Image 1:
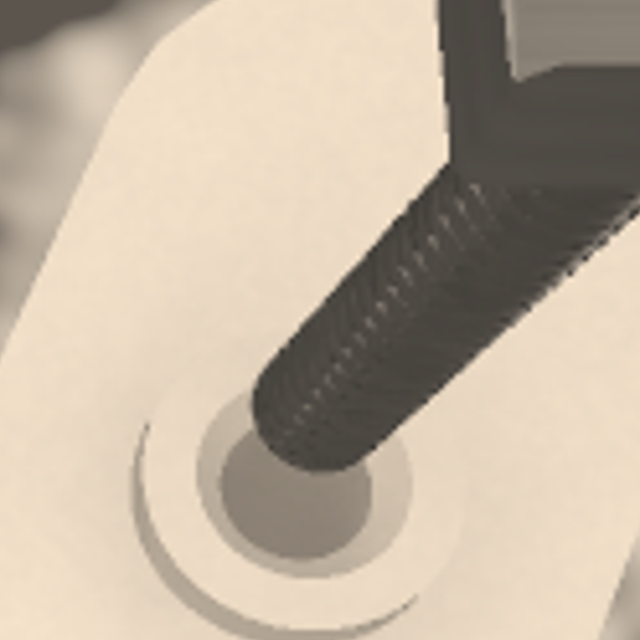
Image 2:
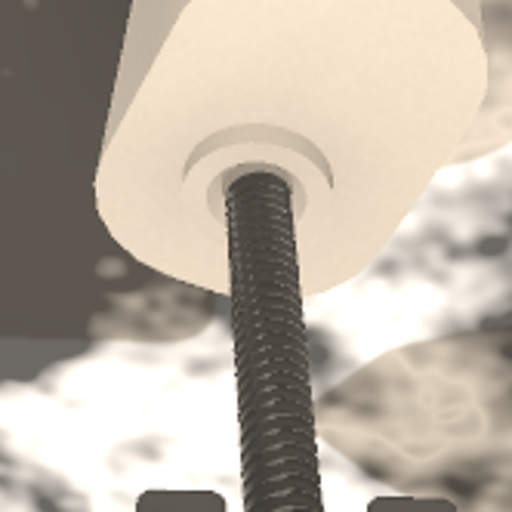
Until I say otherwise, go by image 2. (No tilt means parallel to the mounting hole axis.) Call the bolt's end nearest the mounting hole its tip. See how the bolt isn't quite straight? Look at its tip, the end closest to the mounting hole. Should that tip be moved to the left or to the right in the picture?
Right

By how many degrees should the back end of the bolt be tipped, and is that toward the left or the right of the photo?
6.4°, toward the left.

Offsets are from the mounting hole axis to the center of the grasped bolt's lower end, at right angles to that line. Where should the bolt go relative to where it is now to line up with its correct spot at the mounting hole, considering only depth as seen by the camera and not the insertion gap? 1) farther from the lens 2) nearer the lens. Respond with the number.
1
